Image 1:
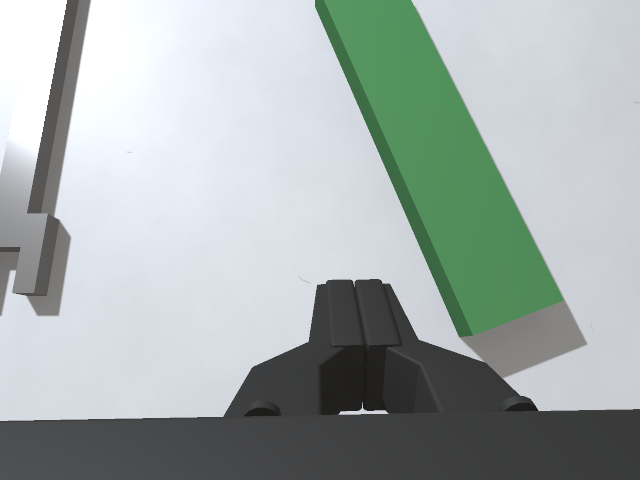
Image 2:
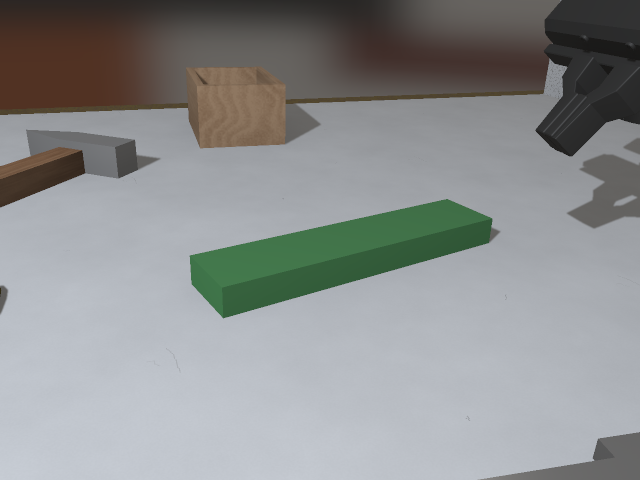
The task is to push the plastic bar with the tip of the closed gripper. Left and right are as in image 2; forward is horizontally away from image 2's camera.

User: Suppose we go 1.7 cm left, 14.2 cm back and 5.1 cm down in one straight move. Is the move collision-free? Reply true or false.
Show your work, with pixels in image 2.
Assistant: Path of the gripper's tip: [553, 143] to [623, 401]
Height above the table: 8.0 cm to 2.9 cm
Nothing is in the way.
Answer: true
